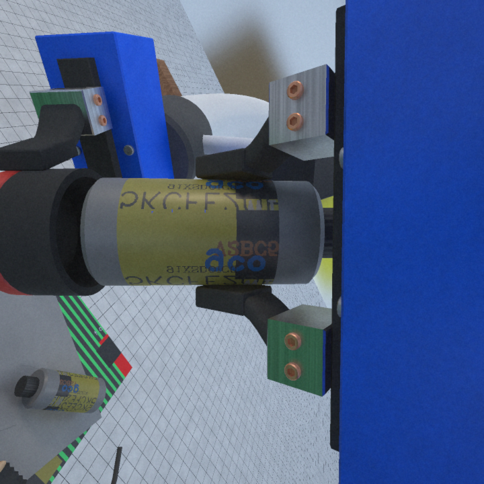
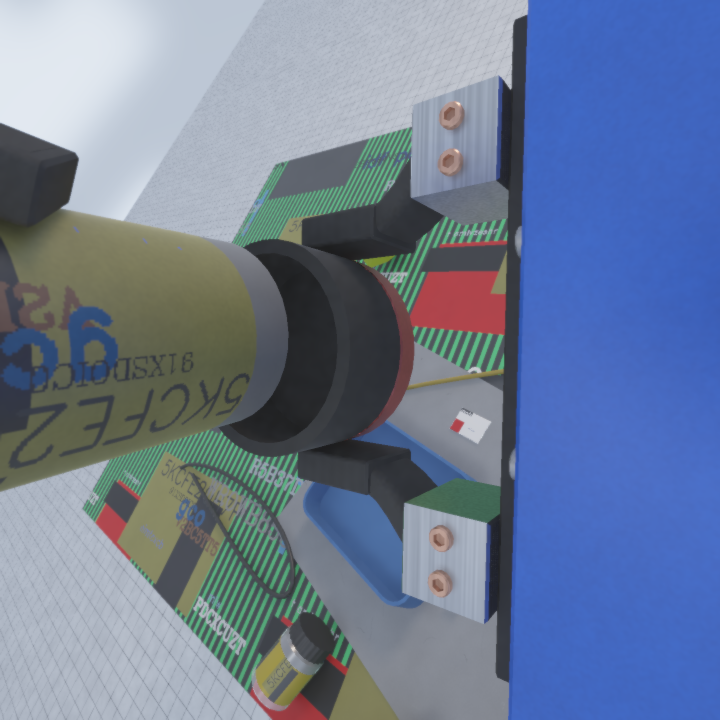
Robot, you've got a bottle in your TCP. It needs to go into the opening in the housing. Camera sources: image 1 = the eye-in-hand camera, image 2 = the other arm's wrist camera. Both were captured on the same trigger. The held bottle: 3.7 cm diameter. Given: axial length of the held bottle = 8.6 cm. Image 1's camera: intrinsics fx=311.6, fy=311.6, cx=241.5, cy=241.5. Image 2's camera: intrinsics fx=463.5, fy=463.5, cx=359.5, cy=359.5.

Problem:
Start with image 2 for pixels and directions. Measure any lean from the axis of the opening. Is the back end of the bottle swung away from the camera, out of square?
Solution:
No
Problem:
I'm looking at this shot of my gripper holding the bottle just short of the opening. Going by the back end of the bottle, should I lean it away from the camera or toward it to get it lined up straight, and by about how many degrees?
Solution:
Away from the camera, 7°
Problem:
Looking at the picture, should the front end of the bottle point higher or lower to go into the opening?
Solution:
lower
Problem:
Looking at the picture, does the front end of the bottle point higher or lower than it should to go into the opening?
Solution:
higher
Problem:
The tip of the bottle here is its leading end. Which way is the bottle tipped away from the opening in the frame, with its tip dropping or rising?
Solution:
rising
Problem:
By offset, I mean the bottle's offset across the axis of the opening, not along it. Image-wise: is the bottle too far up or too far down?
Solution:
Too far up
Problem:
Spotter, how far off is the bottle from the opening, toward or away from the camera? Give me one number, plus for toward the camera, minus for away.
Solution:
-5.3 mm
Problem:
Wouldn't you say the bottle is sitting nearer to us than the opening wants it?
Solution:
No
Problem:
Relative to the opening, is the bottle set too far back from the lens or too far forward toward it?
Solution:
Too far back from the lens, 5.3 mm.
